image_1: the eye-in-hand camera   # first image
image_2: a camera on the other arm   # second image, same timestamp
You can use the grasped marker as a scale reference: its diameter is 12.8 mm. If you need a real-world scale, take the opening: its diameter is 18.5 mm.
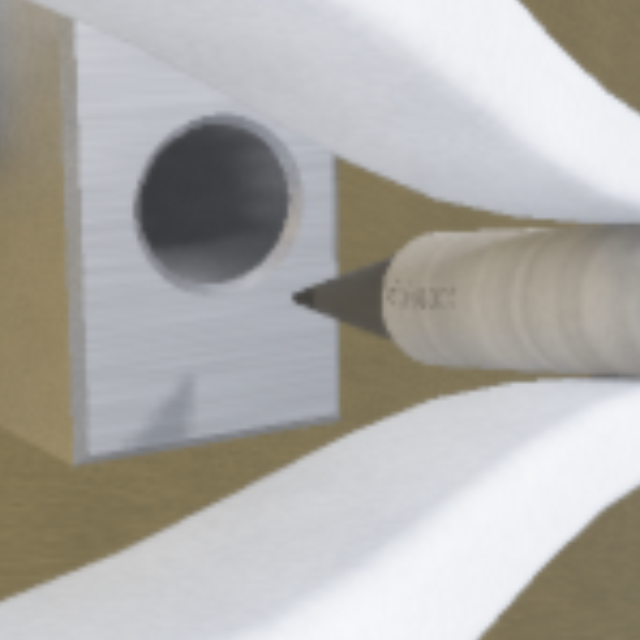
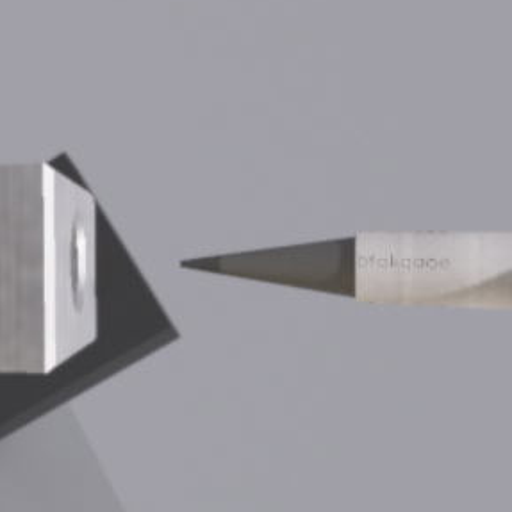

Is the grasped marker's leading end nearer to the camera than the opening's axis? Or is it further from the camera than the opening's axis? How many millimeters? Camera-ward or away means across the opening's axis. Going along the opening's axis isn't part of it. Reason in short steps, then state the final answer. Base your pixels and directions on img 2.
Img 2: leading end at (180, 263), opening at (78, 262)
Img 1: leading end at (297, 297), opening at (220, 205)
Let g be the gap along the axis, d the offset away from img 2's camera, and s the offset downward in img 2
s ≈ 0.5 mm
In img 2 it looks 19.5 mm out along the axis: 0.99 g + 0.13 d = 19.5
In img 1 it looks 7.4 mm across the axis (down is positive): 0.95 d + 0.32 s = 7.4
Solving: g = 18.7 mm, d = 7.6 mm
Final answer: further, 7.6 mm

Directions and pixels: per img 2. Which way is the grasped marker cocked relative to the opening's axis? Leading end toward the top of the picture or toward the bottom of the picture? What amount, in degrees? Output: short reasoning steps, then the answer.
Leading end at (180, 263)
50 mm back along its center line: (486, 269)
If it were straight, that would be at (476, 261)
The difference has a component of 7.7 px toward the bottom of the picture
At about 5.82 px/mm, that's 7.7 / 5.82 = 1.3 mm
Its tail end leans asin(1.3 / 50) = 1° that way, so its leading end points toward the top of the picture
Final answer: up, 1 deg

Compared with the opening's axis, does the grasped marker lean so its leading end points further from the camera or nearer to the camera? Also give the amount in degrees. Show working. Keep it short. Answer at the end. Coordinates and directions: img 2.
If it were straight, the grasped marker would be seen about 89° from end-on
It's seen about 80° from end-on
Its tail end leans 89 - 80 = 9° nearer to the camera, so its leading end points further from the camera
Final answer: further, 9 deg
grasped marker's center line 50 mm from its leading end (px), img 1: (552, 299)
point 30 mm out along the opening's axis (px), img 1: (353, 241)
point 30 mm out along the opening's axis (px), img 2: (244, 260)
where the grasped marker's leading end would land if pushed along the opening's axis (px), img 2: (83, 264)
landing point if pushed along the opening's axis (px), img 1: (219, 272)

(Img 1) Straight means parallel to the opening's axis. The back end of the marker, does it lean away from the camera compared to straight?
No

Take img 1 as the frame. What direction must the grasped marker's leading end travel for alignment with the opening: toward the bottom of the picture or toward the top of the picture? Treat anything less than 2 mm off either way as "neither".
up

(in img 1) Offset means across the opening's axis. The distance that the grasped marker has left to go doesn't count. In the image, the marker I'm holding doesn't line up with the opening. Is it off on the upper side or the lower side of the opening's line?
lower

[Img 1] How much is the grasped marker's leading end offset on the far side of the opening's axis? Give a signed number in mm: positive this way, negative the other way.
2.3

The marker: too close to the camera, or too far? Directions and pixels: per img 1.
Too far
